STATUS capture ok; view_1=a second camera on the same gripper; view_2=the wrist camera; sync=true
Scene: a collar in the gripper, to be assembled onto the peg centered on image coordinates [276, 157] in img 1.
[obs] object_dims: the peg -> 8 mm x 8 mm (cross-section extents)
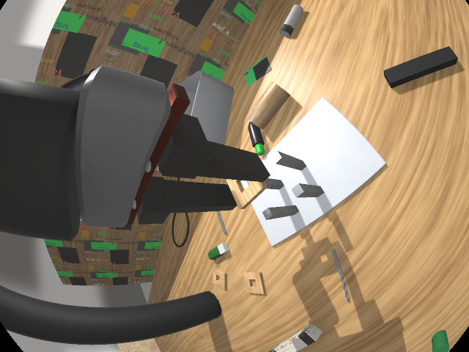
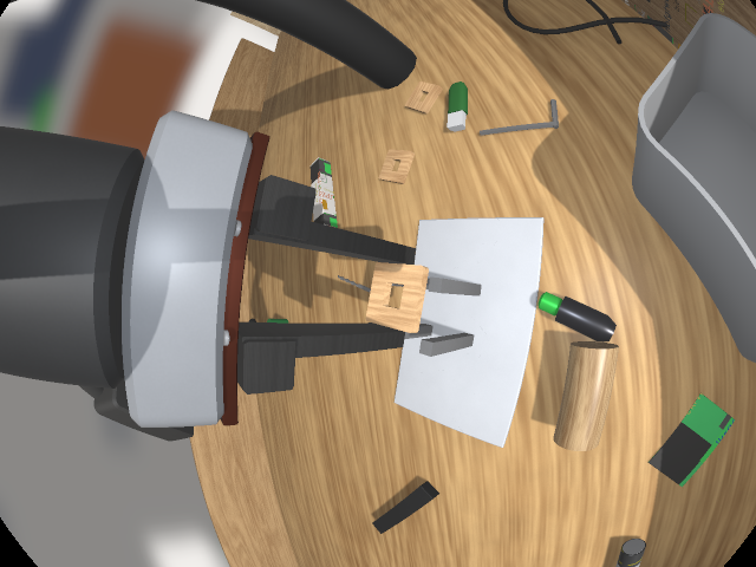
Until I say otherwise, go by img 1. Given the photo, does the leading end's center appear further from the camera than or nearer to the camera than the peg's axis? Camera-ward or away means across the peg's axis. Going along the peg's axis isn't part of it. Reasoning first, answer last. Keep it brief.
Img 1: leading end at (247,183), peg at (276,157)
Img 2: leading end at (398,296), peg at (425,348)
Let g be the gap along the axis, d the offset away from img 1's camera, and s the offset downward in img 1
s ≈ 26.0 mm
In img 1 it looks 16.3 mm out along the axis: 0.58 g + 0.81 d - 0.12 s = 16.3
In img 2 it looks 8.8 mm out along the axis: 0.58 g - 0.77 d + 0.26 s = 8.8
Solving: g = 18.1 mm, d = 11.0 mm
Final answer: Further
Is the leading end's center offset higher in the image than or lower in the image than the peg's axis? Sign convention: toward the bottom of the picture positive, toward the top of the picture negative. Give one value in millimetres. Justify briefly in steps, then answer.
Leading end at (247,183), peg at (276,157)
Gap along the axis ≈ 18.1 mm
Pushed straight on, it lands at (260,184)
Its miss has a component of 29.8 px toward the bottom of the picture
Scale that way ≈ 1.15 px/mm
Offset = 29.8 / 1.15 = 25.9 mm
Final answer: 25.9
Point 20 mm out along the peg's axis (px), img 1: (262,152)
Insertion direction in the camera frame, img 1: [0.72, 0.14, 0.68]
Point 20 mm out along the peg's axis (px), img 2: (402,352)
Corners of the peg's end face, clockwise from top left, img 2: (421,339), (433,342), (430,356), (419,353)
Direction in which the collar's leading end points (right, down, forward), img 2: [0.68, 0.19, 0.71]
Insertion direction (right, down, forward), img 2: [0.69, 0.12, 0.71]
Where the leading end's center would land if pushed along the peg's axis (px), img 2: (419,297)
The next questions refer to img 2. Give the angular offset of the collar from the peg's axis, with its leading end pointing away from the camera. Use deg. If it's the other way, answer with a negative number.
1
